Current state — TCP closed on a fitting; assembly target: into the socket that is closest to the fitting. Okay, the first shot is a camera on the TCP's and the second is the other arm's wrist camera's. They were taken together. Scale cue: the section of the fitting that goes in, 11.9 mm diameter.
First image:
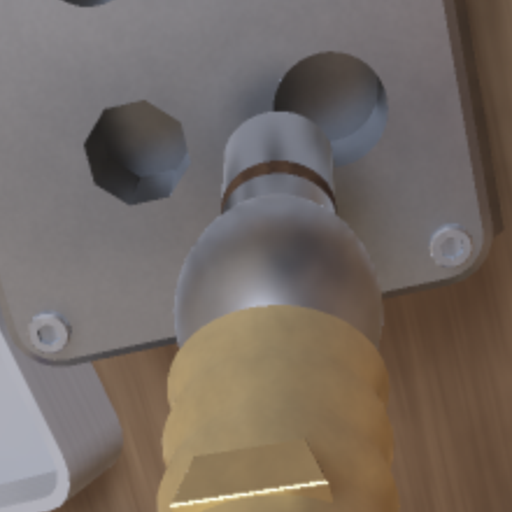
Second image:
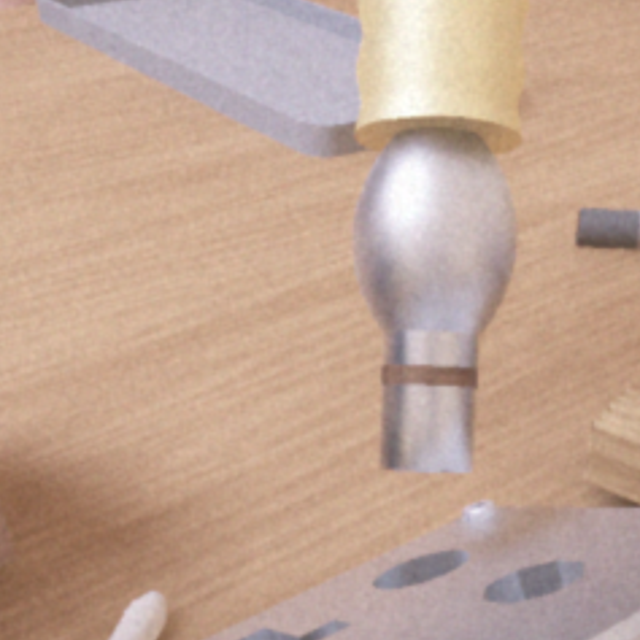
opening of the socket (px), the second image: [421, 569]
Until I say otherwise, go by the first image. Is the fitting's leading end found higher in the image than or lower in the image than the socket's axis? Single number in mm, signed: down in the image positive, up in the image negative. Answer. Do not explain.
2.6
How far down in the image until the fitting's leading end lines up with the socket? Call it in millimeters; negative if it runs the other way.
-2.6
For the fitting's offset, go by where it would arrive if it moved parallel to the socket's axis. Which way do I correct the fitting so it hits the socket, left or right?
right
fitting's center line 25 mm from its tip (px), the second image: [433, 260]
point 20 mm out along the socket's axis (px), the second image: [374, 425]
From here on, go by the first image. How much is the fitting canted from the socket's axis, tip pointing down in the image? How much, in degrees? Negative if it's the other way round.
-21
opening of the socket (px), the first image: [330, 110]
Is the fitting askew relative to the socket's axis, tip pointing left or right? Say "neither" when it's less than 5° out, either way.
neither
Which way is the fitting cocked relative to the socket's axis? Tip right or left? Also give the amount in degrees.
0°
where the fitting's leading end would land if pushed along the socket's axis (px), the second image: [456, 568]
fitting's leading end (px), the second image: [426, 469]
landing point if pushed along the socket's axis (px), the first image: [277, 133]
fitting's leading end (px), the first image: [278, 156]
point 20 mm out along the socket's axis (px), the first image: [338, 144]
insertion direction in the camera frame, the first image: [-0.01, -0.36, 0.93]
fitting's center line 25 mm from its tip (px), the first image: [278, 297]
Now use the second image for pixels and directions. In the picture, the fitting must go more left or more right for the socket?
More left
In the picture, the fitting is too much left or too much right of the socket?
Too much right
